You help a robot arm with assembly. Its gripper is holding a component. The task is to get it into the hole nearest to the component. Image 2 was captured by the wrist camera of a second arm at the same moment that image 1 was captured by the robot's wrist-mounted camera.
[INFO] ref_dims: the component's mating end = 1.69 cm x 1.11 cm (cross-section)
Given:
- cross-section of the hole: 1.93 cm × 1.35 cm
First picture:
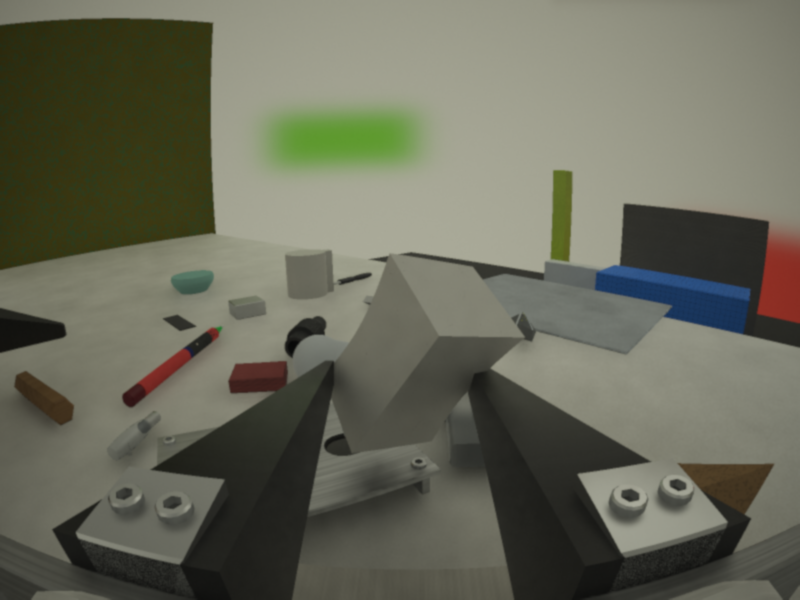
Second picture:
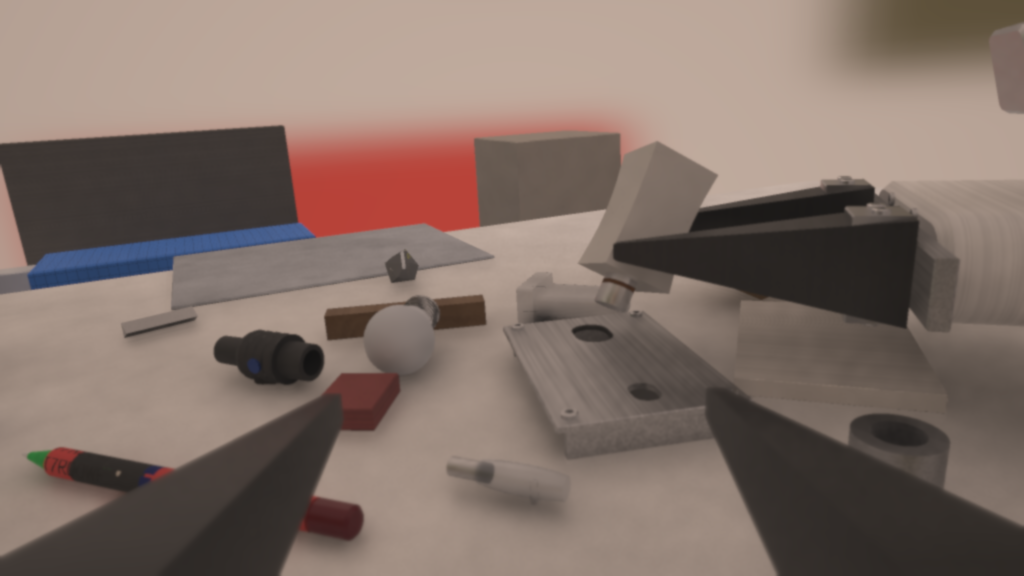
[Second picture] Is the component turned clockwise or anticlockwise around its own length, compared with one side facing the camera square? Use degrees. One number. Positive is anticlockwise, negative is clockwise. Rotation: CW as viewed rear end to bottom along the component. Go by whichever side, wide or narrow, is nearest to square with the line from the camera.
+22
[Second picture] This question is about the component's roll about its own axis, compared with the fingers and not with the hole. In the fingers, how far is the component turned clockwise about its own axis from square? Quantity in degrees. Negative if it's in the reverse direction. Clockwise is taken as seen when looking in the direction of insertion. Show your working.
Across its bottom, its midline runs from (598, 301) to (620, 311)
Square in the fingers, that would run from (597, 301) to (622, 311)
So it's rolled about 25° anticlockwise
Answer: -25
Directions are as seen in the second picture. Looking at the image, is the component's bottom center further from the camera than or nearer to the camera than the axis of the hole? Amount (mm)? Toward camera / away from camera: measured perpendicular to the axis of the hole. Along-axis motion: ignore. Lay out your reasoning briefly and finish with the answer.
The second picture: bottom at (609, 306), hole at (592, 332)
The first picture: bottom at (363, 429), hole at (351, 442)
Let g be the gap along the axis, d the offset away from the second picture's camera, and s the offset to the right in the second picture
s ≈ 7.1 mm
In the second picture it looks 10.5 mm out along the axis: 0.94 g + 0.34 d = 10.5
In the first picture it looks 4.3 mm across the axis (right is positive): 1.0 d + 0.05 s = 4.3
Solving: g = 9.7 mm, d = 3.9 mm
Answer: 3.9 mm further
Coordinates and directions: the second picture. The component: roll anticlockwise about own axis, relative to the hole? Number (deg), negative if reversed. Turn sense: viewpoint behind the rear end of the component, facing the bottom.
+2
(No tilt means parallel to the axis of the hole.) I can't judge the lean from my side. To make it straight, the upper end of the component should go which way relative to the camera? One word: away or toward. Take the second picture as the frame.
toward
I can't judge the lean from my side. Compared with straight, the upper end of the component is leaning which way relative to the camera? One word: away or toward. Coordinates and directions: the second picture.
away
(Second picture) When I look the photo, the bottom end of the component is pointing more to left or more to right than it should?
left
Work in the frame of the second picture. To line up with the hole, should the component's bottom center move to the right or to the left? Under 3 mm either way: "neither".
Left
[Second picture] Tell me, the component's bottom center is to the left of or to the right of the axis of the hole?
Right
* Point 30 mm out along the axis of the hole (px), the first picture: (346, 369)
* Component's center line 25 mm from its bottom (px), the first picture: (394, 386)
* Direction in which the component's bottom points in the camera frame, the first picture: [-0.44, 0.73, 0.53]
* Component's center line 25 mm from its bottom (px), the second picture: (633, 249)
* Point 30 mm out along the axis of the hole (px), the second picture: (590, 259)
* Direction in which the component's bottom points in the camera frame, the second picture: [-0.40, 0.91, -0.08]
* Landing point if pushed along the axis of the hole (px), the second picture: (609, 329)
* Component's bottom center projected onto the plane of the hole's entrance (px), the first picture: (364, 452)
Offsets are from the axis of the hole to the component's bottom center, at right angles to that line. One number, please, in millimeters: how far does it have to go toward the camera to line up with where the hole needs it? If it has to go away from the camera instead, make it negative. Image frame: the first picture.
-6.8 mm
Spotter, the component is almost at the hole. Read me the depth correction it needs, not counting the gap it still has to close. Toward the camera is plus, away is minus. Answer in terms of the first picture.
-6.8 mm
